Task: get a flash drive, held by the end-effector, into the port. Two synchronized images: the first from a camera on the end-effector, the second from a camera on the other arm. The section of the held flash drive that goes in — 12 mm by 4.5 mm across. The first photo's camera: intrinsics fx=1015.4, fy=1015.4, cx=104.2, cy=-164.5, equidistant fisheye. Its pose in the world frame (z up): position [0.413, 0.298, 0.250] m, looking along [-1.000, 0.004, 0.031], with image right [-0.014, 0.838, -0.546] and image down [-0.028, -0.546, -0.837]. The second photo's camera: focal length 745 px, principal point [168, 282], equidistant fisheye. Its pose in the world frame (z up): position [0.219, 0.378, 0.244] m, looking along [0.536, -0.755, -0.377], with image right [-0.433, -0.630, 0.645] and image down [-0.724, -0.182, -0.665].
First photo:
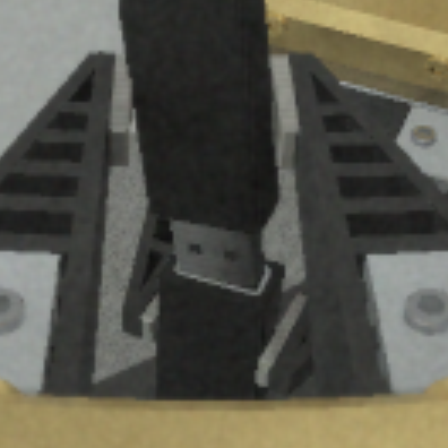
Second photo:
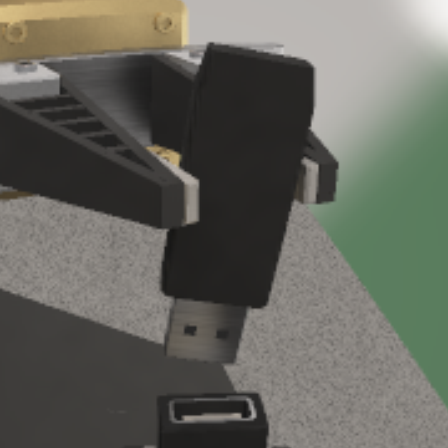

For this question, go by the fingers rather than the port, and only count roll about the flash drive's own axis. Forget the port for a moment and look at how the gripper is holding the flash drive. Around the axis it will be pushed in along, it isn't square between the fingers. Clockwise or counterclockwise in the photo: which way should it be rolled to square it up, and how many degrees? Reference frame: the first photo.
counterclockwise, 24 degrees
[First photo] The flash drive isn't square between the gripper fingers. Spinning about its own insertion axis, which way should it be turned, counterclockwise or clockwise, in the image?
counterclockwise
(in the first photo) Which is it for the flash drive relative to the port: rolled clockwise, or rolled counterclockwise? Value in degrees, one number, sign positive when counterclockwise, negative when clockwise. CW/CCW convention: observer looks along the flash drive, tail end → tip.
-3
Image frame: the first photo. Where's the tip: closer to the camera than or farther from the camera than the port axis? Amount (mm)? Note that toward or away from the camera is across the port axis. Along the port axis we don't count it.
closer, 6.6 mm
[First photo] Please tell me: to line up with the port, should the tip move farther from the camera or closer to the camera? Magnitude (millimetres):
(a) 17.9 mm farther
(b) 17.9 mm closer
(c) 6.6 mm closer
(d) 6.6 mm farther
d
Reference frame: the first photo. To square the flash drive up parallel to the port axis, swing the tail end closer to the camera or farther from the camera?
closer
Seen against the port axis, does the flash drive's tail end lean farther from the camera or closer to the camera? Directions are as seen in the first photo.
farther
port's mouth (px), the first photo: [222, 270]
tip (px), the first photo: [221, 270]
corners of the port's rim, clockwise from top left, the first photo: [190, 249], [267, 269], [256, 292], [178, 270]
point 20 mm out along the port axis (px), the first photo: [230, 174]
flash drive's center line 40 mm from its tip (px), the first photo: [195, 35]
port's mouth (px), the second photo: [212, 409]
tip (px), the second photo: [199, 354]
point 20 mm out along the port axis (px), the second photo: [217, 302]
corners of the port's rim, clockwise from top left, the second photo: [172, 402], [247, 399], [252, 417], [174, 420]
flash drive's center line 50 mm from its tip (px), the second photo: [261, 55]
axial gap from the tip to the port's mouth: 6.9 mm
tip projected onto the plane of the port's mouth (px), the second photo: [197, 388]
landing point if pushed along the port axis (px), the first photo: [218, 301]
